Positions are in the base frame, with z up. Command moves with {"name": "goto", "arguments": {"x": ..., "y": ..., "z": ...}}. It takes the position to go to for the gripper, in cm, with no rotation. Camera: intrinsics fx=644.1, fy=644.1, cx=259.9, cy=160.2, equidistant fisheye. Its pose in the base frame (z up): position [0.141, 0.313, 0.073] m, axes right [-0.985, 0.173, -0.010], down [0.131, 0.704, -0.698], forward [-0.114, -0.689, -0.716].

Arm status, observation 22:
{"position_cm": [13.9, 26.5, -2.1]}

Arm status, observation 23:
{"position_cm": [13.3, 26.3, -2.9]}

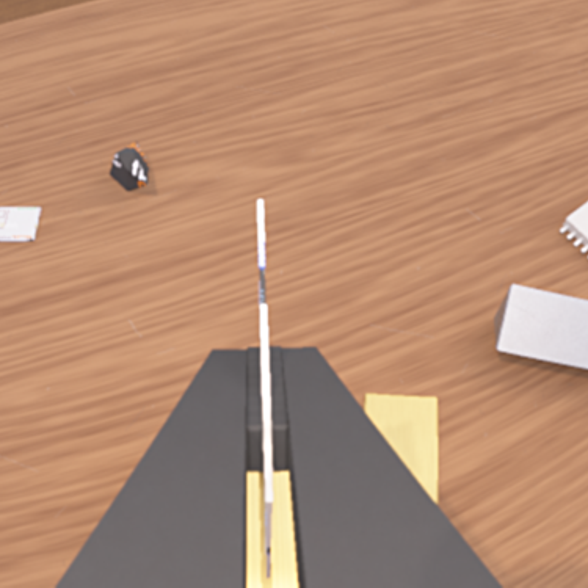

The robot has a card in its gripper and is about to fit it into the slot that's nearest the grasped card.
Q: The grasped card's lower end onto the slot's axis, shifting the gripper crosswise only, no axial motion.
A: {"name": "goto", "arguments": {"x": 13.3, "y": 26.3, "z": -2.9}}
